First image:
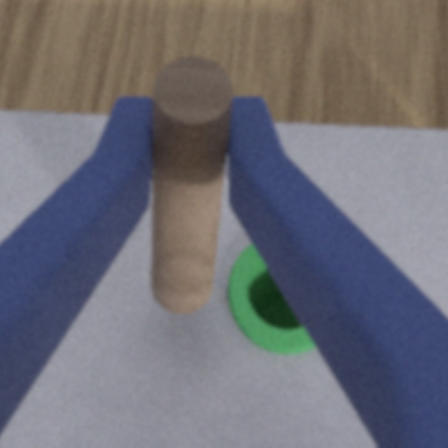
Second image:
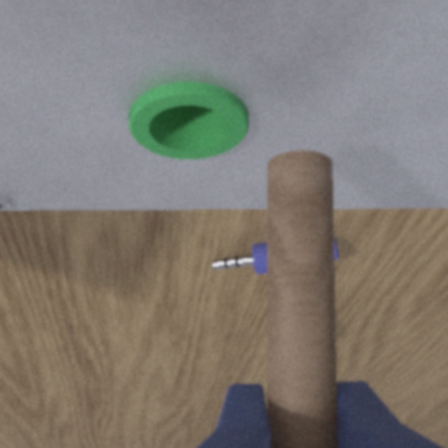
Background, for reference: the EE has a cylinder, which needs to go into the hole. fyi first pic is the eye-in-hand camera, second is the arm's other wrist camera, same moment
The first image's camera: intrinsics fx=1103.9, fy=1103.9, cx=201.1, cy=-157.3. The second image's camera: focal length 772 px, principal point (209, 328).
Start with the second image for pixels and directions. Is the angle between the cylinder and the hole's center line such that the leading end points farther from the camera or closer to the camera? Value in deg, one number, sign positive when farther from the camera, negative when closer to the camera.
-5
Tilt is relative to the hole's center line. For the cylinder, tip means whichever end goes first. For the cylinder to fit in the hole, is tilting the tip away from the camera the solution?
Yes
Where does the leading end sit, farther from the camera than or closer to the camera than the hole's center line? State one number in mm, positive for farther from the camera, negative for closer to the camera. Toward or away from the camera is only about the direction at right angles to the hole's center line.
-1.2
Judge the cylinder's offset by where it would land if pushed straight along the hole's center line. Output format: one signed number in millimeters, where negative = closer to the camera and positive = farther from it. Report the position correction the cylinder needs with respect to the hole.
1.2
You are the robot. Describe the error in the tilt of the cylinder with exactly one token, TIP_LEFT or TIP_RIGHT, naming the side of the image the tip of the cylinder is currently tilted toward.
TIP_RIGHT
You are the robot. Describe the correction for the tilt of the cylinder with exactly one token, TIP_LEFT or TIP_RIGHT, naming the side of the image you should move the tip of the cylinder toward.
TIP_LEFT
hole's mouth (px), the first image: (285, 289)
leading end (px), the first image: (181, 282)
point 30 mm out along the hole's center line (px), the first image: (297, 217)
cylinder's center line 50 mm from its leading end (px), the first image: (192, 110)
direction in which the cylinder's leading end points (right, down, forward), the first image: [-0.04, 0.73, 0.68]
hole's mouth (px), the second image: (189, 129)
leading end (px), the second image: (299, 164)
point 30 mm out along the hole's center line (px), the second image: (190, 301)
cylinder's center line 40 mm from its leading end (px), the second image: (301, 419)
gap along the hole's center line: 8.3 mm
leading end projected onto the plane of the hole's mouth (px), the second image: (297, 119)
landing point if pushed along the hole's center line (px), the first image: (182, 300)
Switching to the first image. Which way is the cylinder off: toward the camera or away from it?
Toward the camera, 3.3 mm.
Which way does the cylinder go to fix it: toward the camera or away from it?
Away from the camera, 3.3 mm.
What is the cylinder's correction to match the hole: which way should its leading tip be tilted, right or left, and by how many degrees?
Right, 2 degrees
